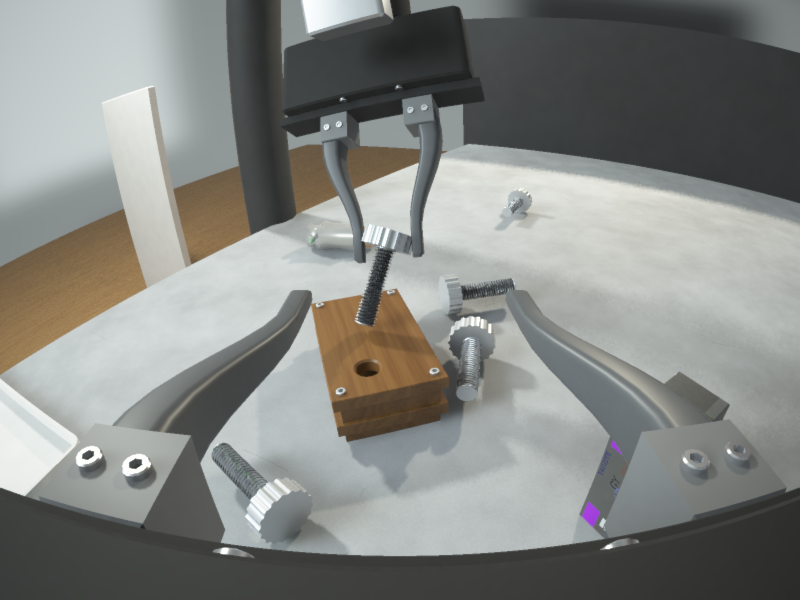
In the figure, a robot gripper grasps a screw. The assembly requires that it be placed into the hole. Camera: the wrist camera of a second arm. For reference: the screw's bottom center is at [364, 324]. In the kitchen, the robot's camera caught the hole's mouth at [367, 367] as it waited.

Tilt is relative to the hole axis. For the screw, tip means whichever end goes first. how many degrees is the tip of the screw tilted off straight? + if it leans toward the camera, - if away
+24°

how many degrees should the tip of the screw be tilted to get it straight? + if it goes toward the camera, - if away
-24°

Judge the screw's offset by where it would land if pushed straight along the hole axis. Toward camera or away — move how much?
32.8 mm toward the camera.

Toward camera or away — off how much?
32.8 mm away from the camera.

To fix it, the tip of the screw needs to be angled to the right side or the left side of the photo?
It needs to be angled to the right side.

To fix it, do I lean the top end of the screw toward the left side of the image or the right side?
Left side
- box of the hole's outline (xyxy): [355, 360, 380, 375]
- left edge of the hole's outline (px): [355, 368]
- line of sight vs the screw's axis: 83 degrees
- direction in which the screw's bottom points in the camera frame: [-0.28, 0.96, 0.06]
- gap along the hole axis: 5.7 mm
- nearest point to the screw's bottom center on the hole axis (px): [366, 358]
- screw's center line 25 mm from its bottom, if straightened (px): [359, 284]
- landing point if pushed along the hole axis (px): [365, 332]
